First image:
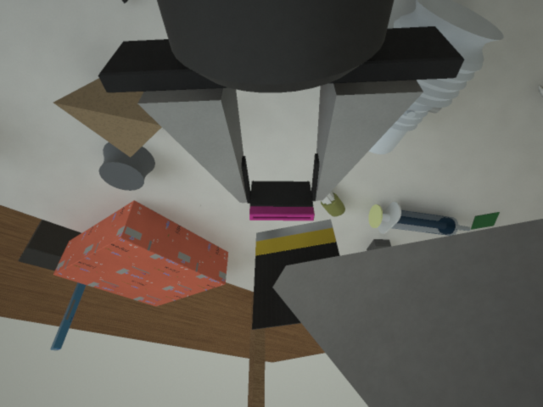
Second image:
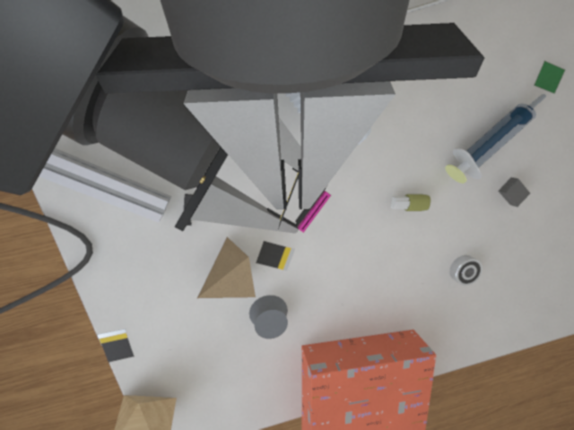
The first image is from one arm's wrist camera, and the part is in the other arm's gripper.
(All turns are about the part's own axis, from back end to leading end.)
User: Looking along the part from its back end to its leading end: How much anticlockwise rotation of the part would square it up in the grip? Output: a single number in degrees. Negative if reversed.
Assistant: 23.1
